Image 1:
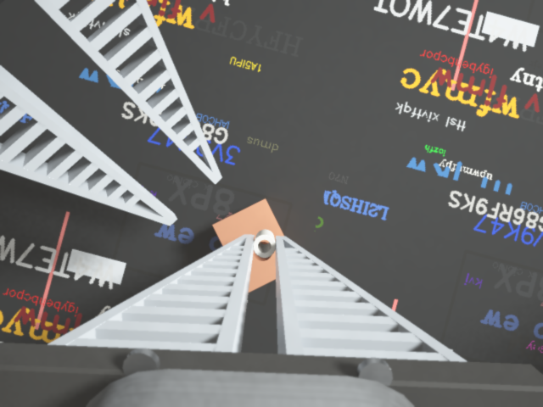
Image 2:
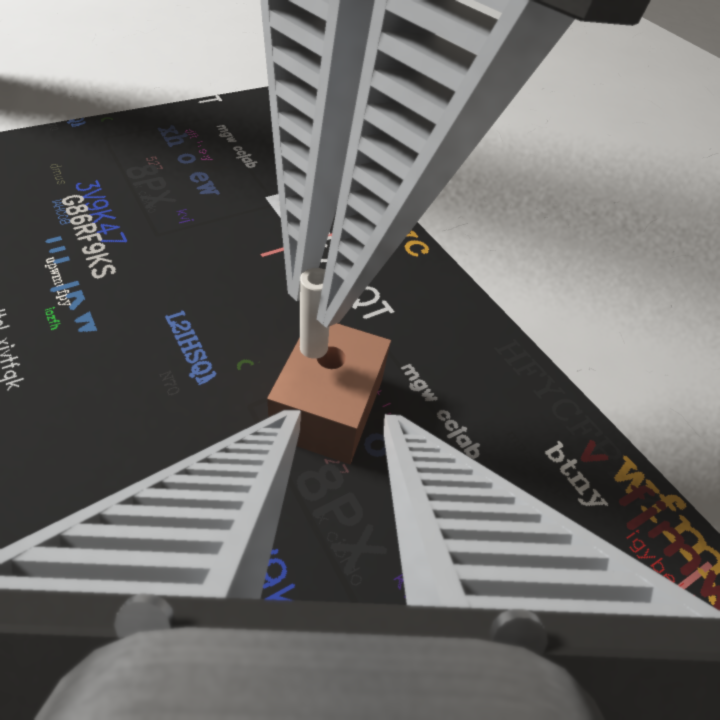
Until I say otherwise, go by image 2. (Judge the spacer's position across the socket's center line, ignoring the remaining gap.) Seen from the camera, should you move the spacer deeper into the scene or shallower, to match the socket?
Deeper
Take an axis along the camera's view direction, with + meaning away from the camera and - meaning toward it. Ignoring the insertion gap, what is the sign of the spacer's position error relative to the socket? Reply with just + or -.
-
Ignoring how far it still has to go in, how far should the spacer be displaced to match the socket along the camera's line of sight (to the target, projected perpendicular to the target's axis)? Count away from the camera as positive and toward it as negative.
+4.6 mm
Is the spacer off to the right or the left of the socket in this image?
The left
